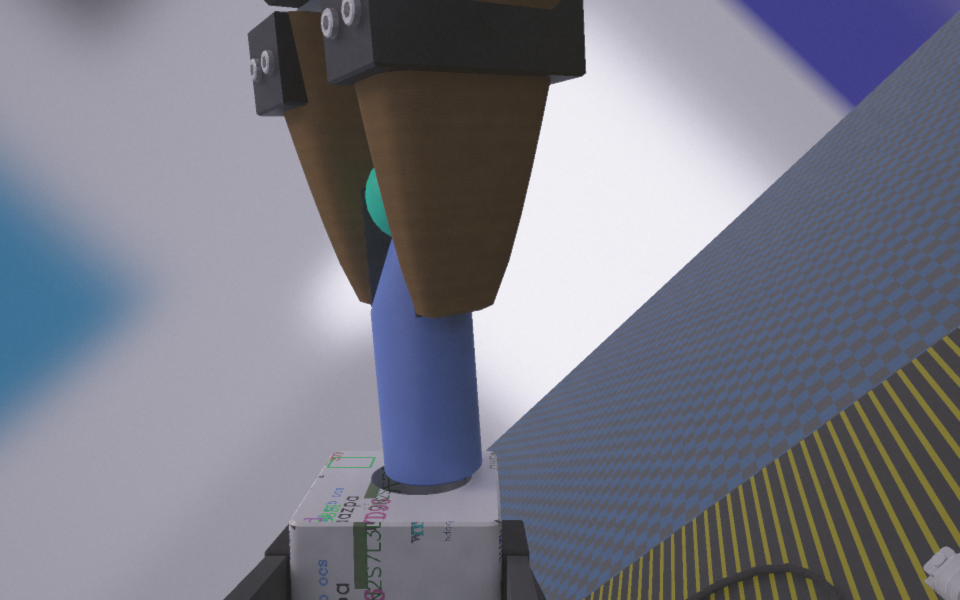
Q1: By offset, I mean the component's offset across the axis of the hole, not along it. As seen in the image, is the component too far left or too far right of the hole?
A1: Too far right
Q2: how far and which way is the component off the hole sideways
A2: 2 mm right
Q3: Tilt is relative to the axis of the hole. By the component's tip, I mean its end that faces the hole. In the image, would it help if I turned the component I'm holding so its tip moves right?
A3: No
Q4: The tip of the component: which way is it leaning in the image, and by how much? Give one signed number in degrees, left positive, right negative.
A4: -4°
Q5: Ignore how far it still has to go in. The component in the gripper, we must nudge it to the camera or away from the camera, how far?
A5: To the camera, 2 mm.
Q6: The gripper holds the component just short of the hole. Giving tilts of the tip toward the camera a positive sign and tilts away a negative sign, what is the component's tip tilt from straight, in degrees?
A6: -2°
